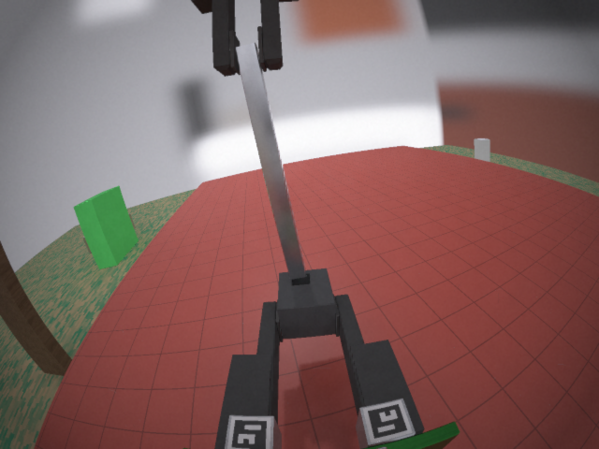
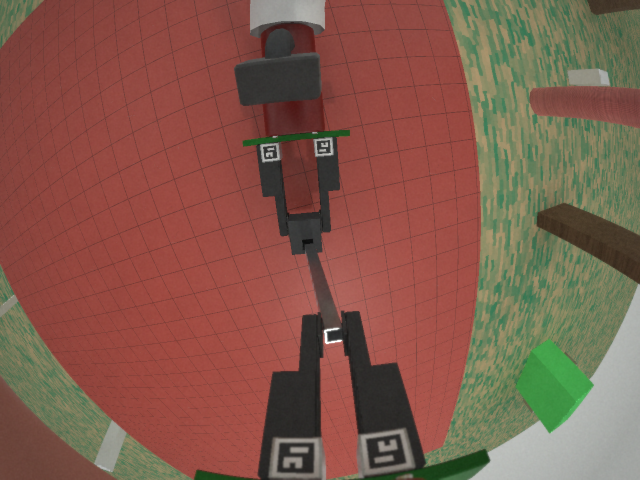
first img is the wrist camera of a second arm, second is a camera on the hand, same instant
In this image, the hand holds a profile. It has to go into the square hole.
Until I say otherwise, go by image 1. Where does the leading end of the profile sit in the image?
x=297, y=273

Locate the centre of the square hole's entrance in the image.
x=300, y=279

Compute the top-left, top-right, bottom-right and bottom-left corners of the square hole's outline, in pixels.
x=292, y=275, x=309, y=273, x=310, y=283, x=292, y=285

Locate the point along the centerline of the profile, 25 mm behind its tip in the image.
x=289, y=238

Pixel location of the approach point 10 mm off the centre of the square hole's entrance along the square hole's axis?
x=299, y=265

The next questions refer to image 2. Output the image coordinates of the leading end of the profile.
x=309, y=248

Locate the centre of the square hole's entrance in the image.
x=307, y=244

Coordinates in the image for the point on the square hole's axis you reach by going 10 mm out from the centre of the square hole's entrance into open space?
x=307, y=248

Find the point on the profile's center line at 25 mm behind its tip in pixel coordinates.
x=312, y=258

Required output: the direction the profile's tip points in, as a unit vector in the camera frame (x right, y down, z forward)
[-0.14, -0.33, 0.93]

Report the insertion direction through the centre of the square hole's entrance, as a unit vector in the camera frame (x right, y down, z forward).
[-0.03, -0.37, 0.93]

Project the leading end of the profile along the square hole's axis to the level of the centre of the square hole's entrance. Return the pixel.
x=309, y=247

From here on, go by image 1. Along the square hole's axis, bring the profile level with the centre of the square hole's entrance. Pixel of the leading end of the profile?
x=298, y=276

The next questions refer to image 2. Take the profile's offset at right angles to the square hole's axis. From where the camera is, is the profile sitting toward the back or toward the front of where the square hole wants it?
back

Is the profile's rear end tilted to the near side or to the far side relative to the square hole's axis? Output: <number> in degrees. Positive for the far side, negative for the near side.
-2.2

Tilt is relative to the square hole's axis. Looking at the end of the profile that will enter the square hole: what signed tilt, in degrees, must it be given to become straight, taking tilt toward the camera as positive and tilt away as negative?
2.2°

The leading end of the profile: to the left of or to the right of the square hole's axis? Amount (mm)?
1.9 mm right

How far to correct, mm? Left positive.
1.9 mm

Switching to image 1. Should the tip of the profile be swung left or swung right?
It should be swung left.

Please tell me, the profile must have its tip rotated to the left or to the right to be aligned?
To the left.

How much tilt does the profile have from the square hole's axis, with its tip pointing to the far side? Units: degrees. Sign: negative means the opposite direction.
1.4

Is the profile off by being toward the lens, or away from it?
Away from the lens, 3.6 mm.
